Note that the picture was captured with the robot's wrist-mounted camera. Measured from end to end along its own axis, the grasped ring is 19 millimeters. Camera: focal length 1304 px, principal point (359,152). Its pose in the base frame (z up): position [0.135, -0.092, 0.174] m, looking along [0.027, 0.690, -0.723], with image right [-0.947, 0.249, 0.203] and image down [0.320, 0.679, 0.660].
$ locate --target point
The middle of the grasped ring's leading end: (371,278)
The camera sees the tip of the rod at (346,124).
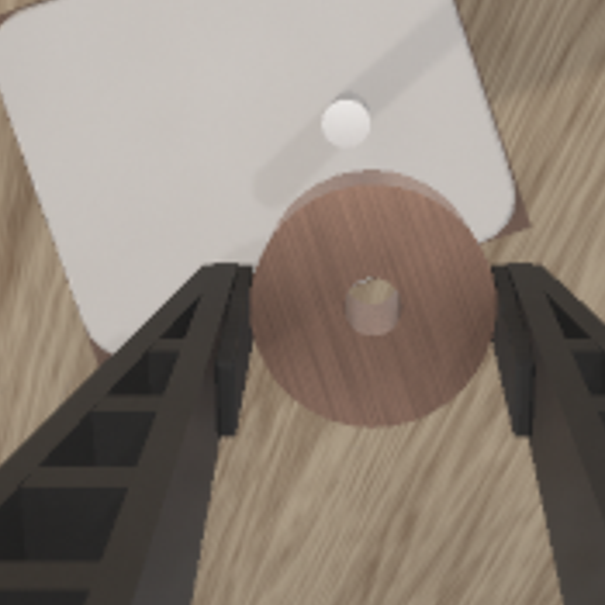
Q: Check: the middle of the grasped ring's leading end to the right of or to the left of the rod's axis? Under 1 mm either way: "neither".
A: Right
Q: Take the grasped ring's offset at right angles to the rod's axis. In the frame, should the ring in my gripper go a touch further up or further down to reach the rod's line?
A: up
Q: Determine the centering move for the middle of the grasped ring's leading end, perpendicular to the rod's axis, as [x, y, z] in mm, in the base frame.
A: [-3.2, -15.3, -12.6]
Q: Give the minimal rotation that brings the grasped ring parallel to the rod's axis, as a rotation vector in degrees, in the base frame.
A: [0, 0, 0]
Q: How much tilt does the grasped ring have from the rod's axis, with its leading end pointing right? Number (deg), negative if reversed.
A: 0
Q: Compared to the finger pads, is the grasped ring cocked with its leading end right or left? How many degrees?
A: 0 deg
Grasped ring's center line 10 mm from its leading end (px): (372,293)
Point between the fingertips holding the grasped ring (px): (372,295)
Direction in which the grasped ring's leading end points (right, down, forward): [0.00, -0.08, 1.00]
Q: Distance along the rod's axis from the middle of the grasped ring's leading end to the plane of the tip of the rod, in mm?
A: Hard to tell when looking along the axis: probably 0 to 11 mm. A side view would help.
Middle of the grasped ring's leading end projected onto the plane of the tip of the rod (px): (371,273)
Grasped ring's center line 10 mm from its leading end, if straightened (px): (372,293)
